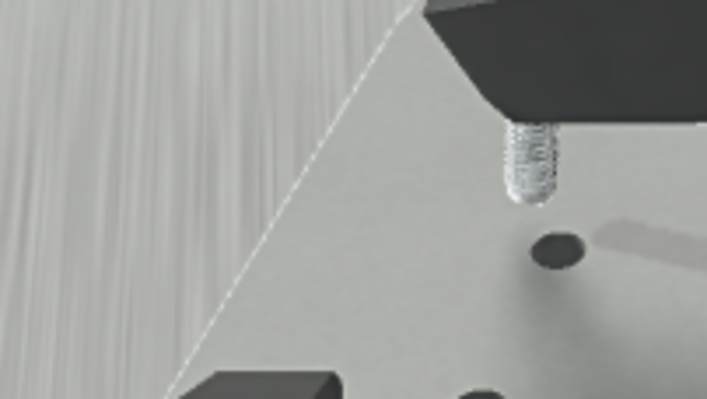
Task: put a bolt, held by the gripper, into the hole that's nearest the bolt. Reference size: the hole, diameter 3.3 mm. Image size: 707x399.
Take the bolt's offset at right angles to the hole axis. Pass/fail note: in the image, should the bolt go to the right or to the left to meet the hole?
To the right
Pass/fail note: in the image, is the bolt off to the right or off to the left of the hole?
Off to the left
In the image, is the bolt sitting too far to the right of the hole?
No
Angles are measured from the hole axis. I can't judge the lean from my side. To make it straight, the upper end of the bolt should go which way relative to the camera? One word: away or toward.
away
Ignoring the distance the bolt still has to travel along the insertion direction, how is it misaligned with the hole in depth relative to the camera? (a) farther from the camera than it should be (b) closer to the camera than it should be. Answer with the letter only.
a
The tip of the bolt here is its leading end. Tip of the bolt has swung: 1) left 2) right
1
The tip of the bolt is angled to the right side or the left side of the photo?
It is angled to the left side.
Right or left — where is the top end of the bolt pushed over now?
It is pushed over to the right.
